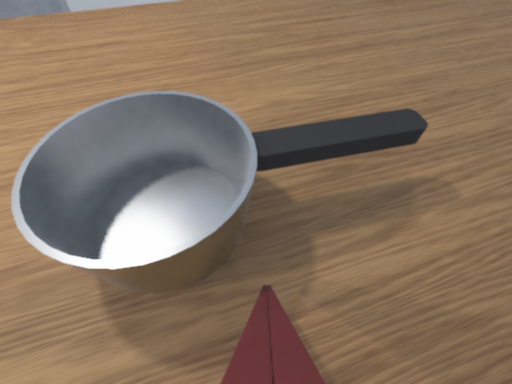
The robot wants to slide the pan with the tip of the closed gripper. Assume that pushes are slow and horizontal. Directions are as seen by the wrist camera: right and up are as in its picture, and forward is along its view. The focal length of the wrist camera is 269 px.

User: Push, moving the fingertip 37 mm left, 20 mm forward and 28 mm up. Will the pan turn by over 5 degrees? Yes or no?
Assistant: No
